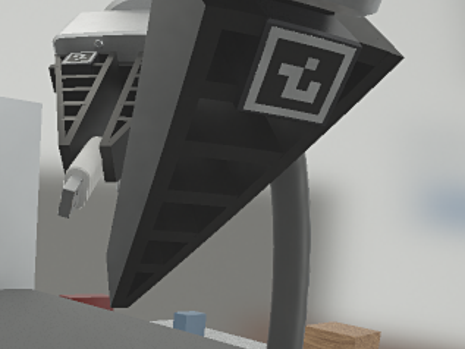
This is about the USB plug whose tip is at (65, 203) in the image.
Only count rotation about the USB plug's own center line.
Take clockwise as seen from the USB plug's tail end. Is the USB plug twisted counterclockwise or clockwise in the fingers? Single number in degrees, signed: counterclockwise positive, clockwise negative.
+17
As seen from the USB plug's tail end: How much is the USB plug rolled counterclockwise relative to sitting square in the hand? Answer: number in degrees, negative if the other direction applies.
+17
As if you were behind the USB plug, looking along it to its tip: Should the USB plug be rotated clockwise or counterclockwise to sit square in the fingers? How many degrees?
Clockwise, 17°
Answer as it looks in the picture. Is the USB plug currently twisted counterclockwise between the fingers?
No
